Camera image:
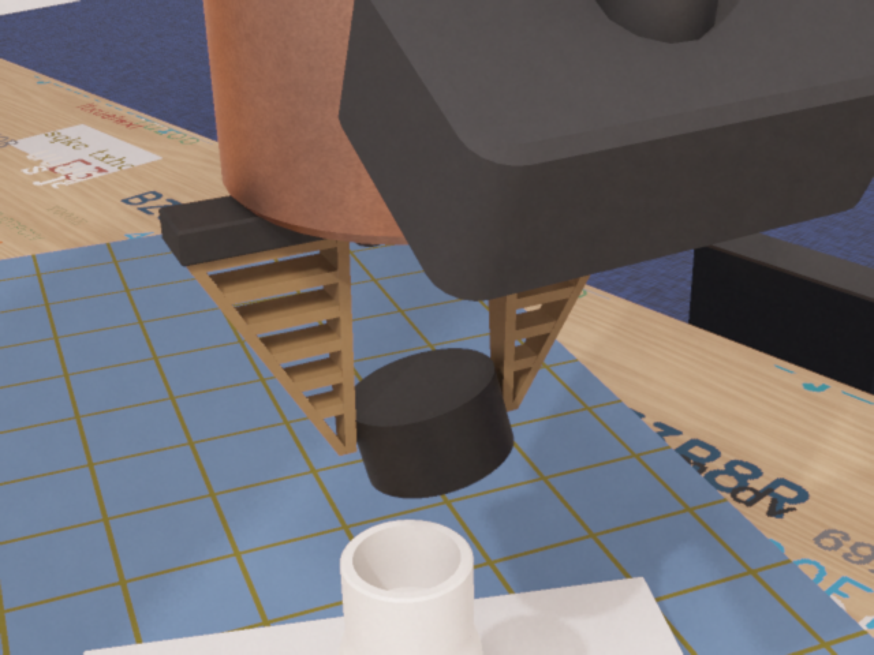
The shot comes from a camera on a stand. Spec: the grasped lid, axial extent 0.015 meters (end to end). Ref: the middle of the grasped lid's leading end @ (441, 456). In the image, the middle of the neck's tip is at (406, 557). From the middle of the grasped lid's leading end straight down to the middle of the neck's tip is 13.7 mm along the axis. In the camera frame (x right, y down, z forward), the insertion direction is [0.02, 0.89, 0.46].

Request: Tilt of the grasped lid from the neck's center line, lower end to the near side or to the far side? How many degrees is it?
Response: 3 degrees to the near side
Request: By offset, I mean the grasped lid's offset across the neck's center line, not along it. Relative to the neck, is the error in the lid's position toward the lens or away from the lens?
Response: Away from the lens
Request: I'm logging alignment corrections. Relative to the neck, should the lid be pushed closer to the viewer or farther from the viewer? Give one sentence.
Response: It should be pushed closer to the viewer.
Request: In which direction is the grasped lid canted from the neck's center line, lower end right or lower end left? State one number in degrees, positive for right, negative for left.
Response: 14
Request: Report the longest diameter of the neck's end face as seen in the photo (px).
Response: 127
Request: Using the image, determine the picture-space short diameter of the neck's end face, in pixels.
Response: 78
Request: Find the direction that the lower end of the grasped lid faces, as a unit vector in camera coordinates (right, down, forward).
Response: [0.26, 0.88, 0.40]
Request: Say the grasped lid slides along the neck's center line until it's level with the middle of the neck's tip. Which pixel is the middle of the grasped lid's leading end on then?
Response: (442, 516)
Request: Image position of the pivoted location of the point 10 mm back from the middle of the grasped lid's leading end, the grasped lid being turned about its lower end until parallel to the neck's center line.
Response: (440, 410)
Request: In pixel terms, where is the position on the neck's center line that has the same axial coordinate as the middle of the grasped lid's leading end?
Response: (404, 495)
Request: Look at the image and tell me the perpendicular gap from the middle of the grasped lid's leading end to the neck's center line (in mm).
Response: 14.3
